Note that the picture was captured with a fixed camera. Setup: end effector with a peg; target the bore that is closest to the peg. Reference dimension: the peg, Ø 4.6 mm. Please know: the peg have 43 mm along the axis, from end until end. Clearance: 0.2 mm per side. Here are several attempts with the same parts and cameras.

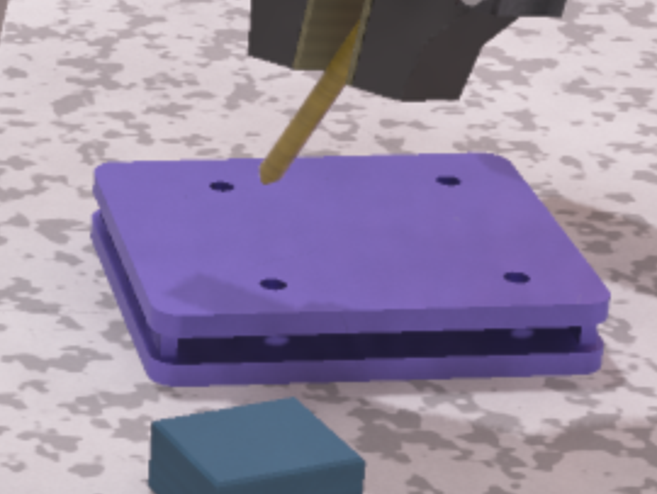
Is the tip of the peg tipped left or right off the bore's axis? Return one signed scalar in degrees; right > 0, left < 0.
-24
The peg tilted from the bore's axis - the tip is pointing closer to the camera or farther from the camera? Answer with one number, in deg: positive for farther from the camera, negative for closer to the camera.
18
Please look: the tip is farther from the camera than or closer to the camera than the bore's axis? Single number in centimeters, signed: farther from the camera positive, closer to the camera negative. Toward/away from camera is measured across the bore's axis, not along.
-0.44
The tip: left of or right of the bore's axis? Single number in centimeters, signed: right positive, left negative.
-0.32
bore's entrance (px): (273, 284)

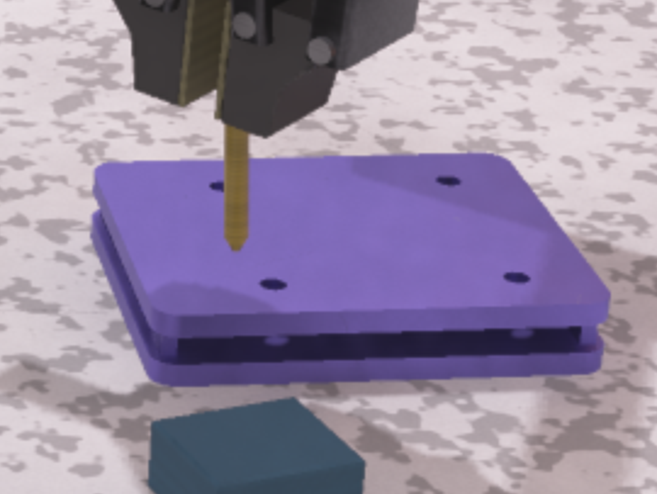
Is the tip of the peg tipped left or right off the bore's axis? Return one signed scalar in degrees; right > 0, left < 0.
4
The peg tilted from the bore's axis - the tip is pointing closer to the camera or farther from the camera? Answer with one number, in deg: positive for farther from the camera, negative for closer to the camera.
-7
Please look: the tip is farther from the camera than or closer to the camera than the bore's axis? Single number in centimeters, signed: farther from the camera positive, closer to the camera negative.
-0.84
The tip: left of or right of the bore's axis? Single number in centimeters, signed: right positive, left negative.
-0.72
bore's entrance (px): (273, 284)

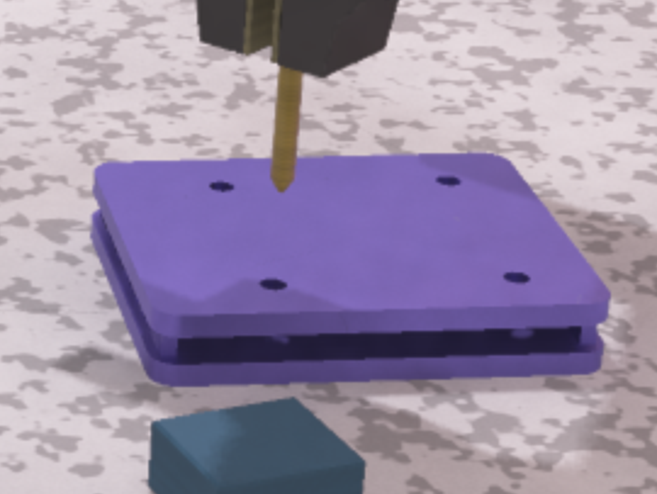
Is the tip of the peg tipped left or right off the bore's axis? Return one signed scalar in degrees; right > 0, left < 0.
0
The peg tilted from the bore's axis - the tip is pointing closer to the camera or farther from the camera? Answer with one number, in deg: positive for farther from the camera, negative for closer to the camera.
0
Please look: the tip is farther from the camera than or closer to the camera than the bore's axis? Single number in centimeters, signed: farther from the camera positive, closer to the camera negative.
0.02
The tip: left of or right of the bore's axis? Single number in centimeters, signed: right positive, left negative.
0.01
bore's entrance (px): (273, 284)

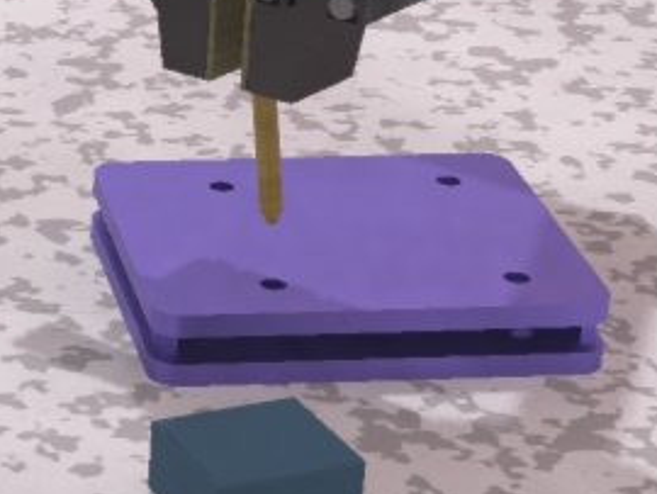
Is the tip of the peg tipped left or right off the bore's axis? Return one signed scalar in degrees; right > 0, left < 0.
8
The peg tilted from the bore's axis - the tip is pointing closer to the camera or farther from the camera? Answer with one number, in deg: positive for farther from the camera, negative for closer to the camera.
-7
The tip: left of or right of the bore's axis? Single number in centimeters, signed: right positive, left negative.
-0.11
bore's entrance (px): (273, 284)

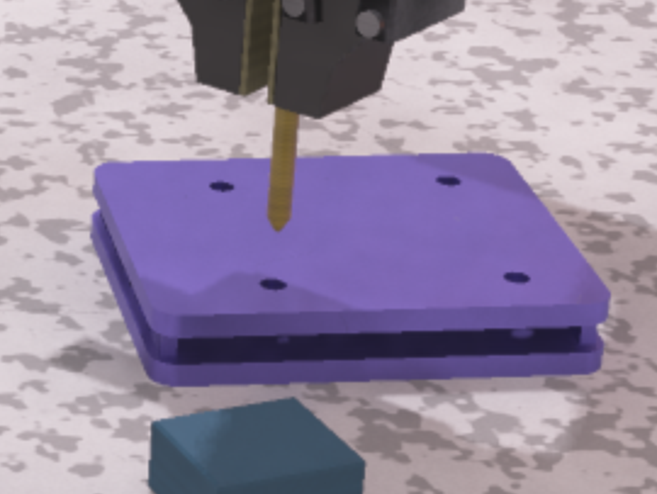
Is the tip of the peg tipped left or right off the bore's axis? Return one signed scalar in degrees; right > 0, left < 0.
0
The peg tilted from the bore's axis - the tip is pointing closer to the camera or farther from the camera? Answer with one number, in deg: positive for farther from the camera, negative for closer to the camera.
0
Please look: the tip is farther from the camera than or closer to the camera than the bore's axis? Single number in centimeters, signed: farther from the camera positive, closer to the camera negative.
0.00
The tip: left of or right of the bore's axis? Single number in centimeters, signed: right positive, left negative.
0.00
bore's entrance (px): (273, 284)

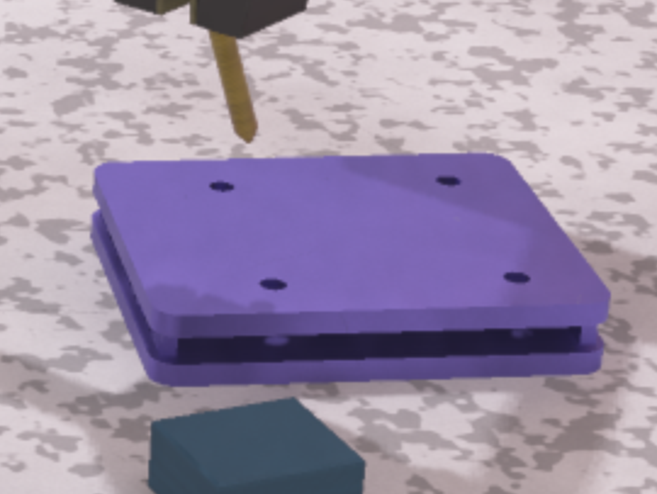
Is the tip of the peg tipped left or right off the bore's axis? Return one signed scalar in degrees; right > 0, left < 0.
16
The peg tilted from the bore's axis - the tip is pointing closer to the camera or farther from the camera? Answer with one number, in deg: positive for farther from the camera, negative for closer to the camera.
9
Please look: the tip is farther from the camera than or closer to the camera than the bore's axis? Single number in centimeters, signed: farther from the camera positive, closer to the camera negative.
0.16
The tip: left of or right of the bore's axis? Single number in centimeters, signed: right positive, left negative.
-0.63
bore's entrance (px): (273, 284)

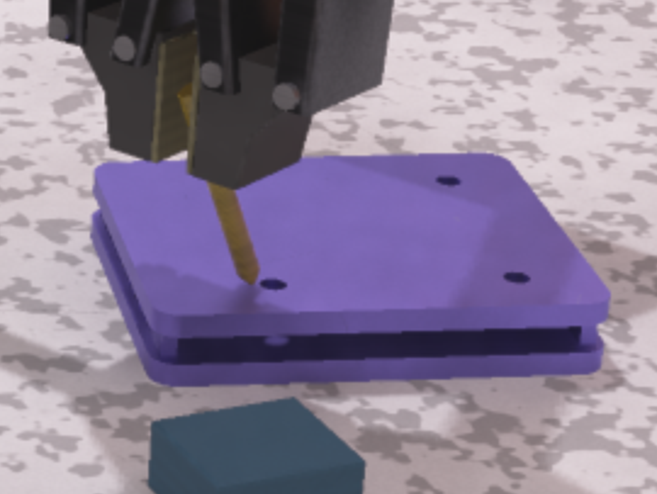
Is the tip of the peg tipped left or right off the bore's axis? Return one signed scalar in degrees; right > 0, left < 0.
19
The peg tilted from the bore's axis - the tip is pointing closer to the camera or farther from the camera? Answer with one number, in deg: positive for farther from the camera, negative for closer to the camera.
9
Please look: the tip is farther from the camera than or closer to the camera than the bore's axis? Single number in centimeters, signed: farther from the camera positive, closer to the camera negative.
-0.10
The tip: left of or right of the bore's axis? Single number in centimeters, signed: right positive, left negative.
-0.38
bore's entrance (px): (273, 284)
